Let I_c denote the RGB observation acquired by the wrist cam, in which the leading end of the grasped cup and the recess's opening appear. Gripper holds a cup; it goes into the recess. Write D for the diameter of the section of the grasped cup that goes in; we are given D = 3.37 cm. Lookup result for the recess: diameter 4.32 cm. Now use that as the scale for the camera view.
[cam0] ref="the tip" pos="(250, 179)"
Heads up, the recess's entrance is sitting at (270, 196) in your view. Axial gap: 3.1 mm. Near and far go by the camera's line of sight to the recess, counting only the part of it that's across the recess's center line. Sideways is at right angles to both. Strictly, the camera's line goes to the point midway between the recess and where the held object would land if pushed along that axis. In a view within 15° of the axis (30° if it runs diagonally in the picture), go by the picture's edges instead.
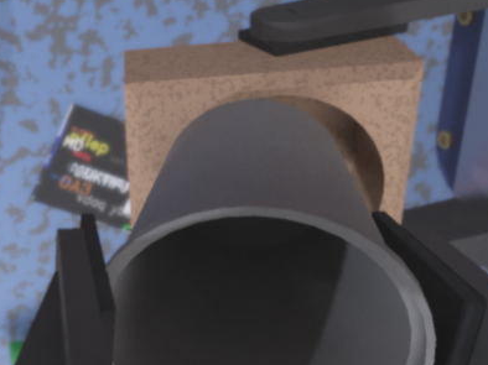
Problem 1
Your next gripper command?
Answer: Tilt the cup's back end 8.4° to the right, pivoting on its tip. Shift the cup 6.9 mm away from the viewer. Then slide it straight in.
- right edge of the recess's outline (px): (381, 160)
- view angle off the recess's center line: 28.3°
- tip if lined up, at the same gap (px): (273, 203)
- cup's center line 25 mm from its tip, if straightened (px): (271, 241)
